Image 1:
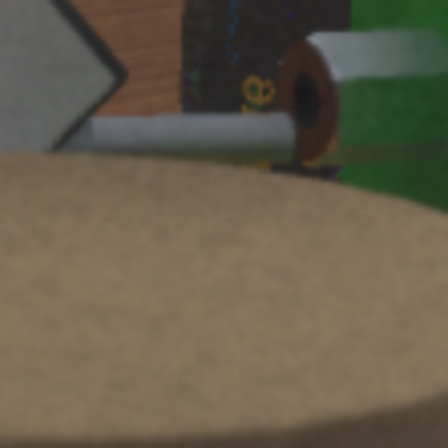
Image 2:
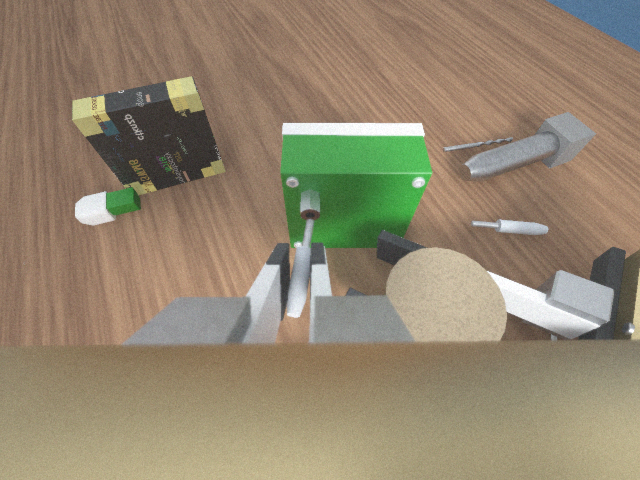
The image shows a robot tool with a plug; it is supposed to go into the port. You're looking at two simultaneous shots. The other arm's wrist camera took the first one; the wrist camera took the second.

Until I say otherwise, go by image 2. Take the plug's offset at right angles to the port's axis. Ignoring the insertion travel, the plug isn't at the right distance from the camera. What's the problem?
It's too far from the camera.
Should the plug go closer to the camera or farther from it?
Closer
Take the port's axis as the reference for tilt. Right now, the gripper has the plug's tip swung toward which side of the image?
Right
